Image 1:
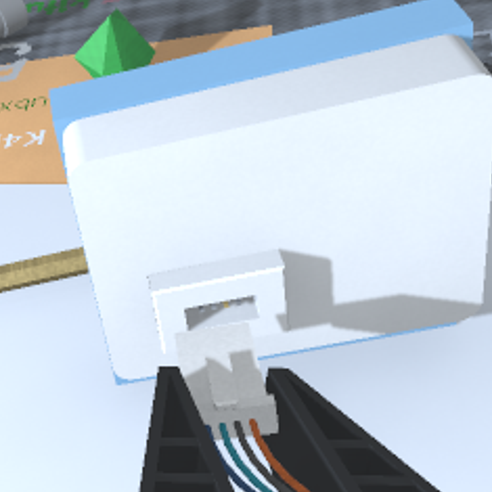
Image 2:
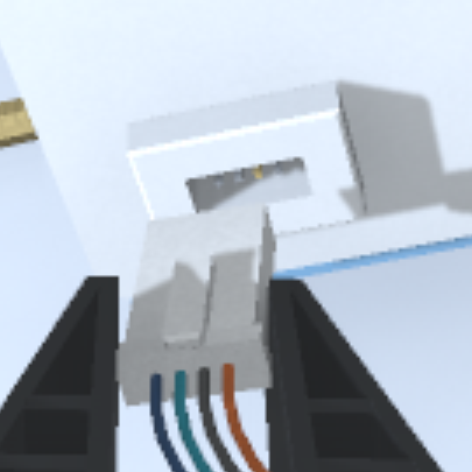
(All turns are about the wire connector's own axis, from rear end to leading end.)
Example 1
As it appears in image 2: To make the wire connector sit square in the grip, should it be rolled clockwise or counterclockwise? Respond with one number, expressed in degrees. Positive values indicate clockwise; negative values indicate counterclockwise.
15
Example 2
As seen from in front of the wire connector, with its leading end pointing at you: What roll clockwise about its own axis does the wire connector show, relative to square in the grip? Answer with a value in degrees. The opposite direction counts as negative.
15
